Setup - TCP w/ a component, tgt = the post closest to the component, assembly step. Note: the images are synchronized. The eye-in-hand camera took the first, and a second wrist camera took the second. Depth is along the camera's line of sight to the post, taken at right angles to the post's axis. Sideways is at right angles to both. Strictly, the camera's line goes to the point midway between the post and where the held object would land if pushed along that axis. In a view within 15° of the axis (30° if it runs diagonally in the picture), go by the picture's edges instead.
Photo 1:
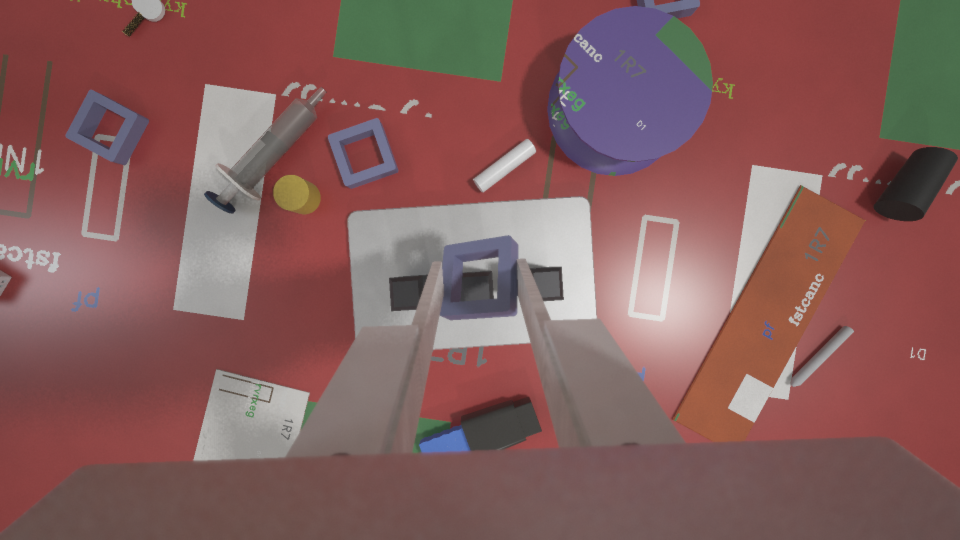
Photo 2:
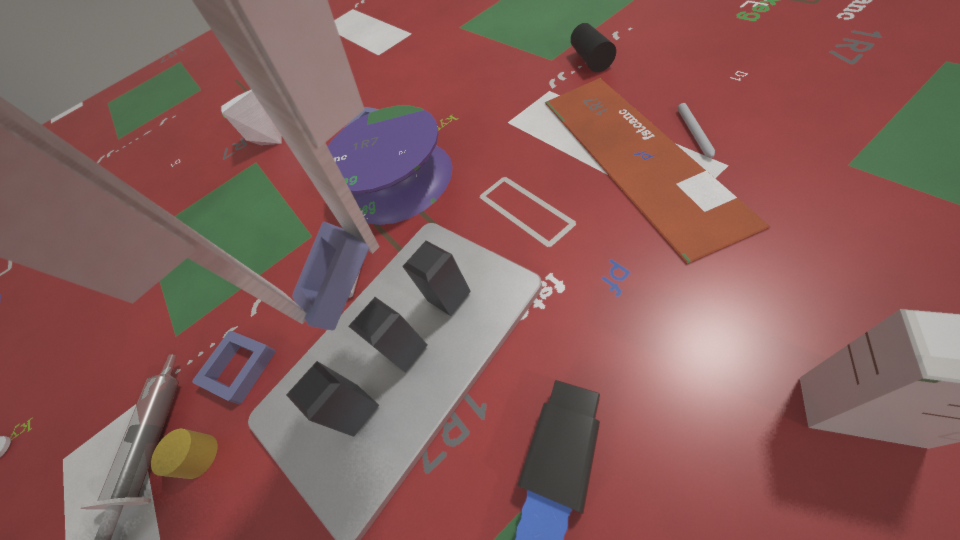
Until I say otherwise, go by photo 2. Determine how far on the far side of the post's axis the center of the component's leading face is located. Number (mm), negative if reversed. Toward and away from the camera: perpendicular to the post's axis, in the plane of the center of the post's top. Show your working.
Leading end at (339, 276), post at (371, 318)
Gap along the axis ≈ 23.4 mm
Pushed straight on, it lands at (370, 307)
Its miss has a component of 8.5 px farther from the camera
Scale that way ≈ 1.99 px/mm
Offset = 8.5 / 1.99 = 4.3 mm
=> 4.3
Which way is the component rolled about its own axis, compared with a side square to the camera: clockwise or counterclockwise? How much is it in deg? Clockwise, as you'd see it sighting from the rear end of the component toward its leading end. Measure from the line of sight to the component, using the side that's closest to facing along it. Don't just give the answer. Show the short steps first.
Across its leading end, its midline runs from (322, 315) to (355, 236)
Square to the camera, that would run from (325, 317) to (352, 235)
So it's rolled about 11° clockwise
=> clockwise, 11°
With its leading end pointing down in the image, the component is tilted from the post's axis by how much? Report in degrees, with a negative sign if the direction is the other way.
-27
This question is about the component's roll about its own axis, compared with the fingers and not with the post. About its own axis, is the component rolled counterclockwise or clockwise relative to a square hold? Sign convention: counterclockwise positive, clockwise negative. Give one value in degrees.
-5
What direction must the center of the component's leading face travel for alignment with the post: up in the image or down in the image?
down
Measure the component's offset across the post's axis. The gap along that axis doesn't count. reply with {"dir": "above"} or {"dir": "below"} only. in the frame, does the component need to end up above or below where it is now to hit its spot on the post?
{"dir": "below"}
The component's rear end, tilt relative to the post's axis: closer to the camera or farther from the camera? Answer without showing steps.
farther
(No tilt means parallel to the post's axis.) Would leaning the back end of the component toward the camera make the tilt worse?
No
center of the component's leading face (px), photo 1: (483, 282)
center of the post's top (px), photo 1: (476, 289)
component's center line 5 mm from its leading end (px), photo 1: (477, 278)
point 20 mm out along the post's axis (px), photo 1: (476, 292)
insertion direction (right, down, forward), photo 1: [0.00, -0.01, 1.00]
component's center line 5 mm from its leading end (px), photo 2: (325, 271)
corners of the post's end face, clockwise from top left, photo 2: (372, 300), (391, 313), (370, 337), (352, 322)
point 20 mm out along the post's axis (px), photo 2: (344, 292)
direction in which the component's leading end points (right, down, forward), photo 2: [0.72, 0.29, 0.63]
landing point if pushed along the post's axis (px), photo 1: (482, 280)
